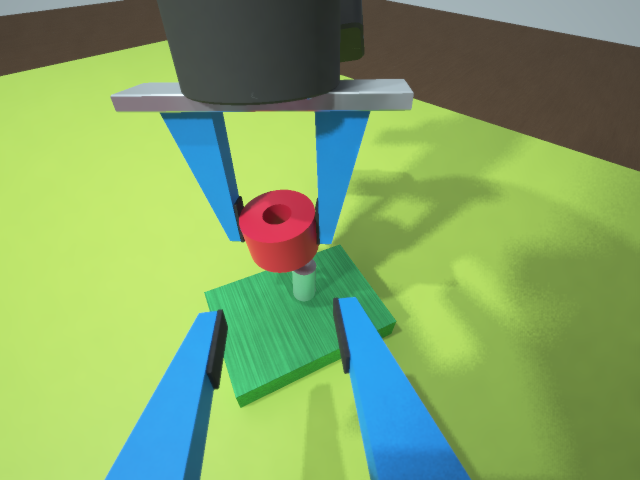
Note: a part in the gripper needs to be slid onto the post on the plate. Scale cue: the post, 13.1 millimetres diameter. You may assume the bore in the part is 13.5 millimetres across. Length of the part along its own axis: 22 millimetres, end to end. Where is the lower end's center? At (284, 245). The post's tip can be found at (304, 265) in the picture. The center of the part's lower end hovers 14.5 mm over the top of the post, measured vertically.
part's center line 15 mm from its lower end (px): (279, 224)
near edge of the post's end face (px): (304, 275)
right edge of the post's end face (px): (316, 265)
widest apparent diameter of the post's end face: 24 px
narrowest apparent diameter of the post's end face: 19 px
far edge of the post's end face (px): (303, 256)
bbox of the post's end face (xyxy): [291, 256, 316, 275]
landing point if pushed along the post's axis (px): (286, 263)
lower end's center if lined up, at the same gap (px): (304, 247)
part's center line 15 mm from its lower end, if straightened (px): (283, 223)
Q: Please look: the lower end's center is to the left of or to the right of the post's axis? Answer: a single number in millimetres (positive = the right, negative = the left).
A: -9.7
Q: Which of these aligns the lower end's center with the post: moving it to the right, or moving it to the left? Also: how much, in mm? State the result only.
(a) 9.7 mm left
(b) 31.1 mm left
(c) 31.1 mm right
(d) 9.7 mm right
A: d
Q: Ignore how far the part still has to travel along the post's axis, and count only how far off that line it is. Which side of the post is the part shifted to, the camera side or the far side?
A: The far side, 2.0 mm.
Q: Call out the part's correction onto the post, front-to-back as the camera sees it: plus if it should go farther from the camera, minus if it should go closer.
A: -2.0 mm
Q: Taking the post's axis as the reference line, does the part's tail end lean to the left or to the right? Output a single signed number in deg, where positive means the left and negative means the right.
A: 7
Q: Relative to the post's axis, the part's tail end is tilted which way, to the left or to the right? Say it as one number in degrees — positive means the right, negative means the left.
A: -7
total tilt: 7°
